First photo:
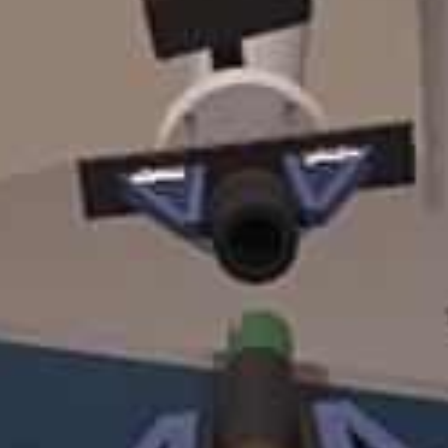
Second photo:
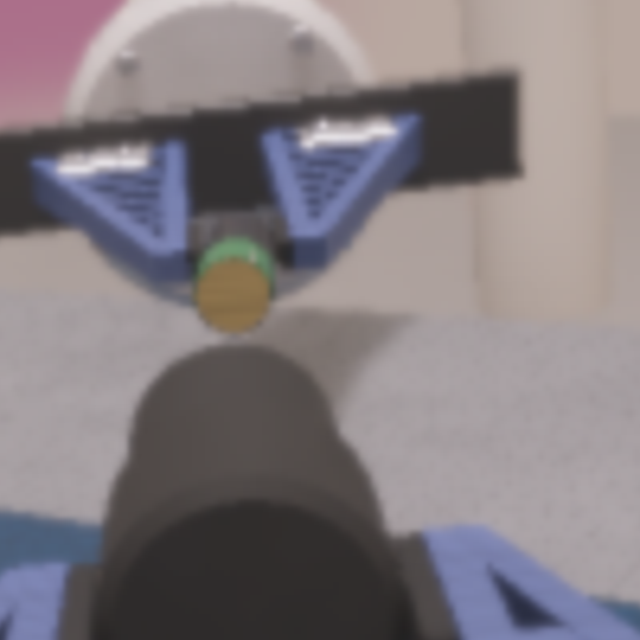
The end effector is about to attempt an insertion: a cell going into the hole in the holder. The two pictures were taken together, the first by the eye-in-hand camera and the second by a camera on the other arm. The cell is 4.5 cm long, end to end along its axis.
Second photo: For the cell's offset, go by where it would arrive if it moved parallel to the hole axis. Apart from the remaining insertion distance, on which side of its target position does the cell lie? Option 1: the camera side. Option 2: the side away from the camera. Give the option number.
2

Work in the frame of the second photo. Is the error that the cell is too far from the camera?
Yes

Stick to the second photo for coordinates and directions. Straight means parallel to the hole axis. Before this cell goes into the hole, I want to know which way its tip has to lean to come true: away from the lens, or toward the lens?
Away from the lens

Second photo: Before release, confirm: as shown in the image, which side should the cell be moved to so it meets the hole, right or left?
Left

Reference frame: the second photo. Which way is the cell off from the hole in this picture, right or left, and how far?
Right, 1.8 mm

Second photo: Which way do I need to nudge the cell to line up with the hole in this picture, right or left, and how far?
Left, 1.8 mm

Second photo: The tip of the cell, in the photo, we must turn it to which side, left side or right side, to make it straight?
right
